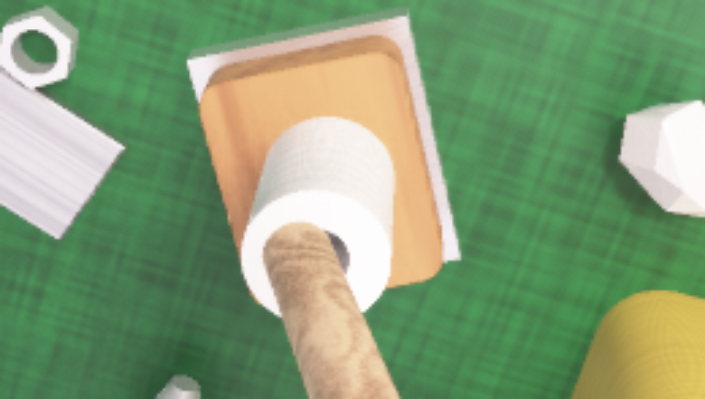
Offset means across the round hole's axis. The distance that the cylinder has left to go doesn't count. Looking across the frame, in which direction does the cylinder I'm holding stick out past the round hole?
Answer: To the left.
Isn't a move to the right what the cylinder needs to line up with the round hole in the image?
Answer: Yes
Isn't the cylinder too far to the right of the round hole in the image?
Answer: No
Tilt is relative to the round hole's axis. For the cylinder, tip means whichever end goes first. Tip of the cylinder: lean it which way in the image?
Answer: Right
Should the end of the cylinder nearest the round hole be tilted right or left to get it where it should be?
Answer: right
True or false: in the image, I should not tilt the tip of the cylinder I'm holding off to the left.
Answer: True
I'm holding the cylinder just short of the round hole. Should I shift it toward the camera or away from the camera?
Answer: I should shift it away from the camera.
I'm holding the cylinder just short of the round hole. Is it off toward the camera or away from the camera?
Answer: It's off toward the camera.
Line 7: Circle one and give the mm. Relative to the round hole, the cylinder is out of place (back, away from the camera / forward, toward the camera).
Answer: Forward, toward the camera, 15.3 mm
